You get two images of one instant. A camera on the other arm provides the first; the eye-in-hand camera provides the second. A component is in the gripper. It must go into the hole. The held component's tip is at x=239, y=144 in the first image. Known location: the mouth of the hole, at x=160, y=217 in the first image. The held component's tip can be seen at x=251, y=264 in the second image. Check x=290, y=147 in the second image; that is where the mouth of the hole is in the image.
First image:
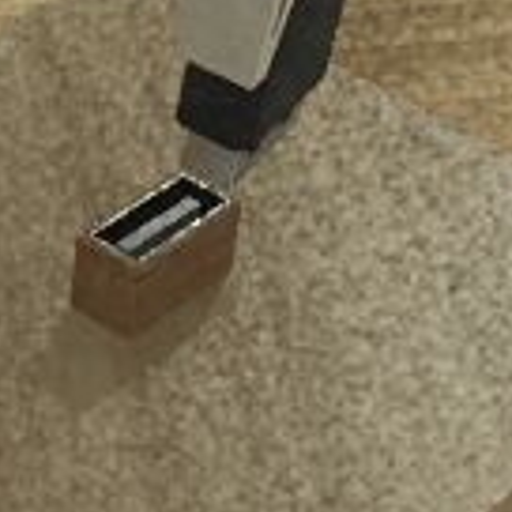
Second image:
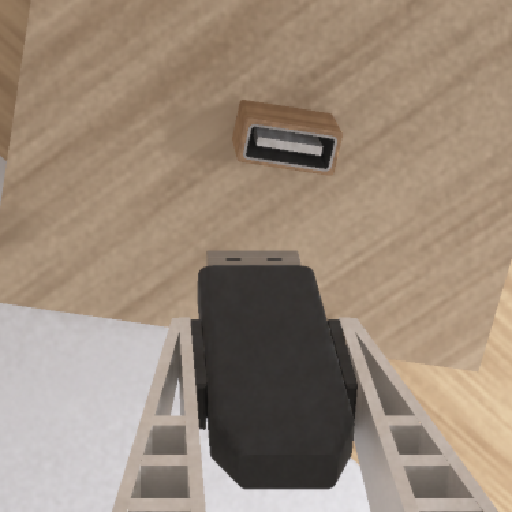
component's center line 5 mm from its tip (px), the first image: x=248, y=108
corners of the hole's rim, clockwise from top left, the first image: x=92, y=235, x=183, y=176, x=227, y=200, x=136, y=260
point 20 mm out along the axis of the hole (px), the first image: x=177, y=77
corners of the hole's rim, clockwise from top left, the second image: x=251, y=125, x=335, y=138, x=328, y=169, x=245, y=156
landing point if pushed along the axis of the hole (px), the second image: x=238, y=207
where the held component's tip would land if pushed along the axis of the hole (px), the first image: x=216, y=301
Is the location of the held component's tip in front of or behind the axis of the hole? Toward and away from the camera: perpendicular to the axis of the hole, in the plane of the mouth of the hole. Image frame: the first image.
in front
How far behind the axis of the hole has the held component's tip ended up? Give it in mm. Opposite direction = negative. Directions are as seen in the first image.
-14.6
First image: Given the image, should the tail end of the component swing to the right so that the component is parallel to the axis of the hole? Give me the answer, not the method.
no
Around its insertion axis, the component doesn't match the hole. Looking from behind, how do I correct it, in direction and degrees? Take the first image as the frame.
Clockwise by 10°
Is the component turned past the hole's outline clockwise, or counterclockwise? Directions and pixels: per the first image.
counterclockwise
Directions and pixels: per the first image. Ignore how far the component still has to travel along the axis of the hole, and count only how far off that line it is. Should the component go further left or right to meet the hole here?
left
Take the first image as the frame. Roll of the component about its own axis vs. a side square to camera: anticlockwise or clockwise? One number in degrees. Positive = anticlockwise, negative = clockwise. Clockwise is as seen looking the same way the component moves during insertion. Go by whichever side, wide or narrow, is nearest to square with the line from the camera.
-20
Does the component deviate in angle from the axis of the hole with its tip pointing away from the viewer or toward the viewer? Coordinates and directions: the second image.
toward
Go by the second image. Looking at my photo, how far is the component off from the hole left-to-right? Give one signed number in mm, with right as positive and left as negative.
-13.5 mm
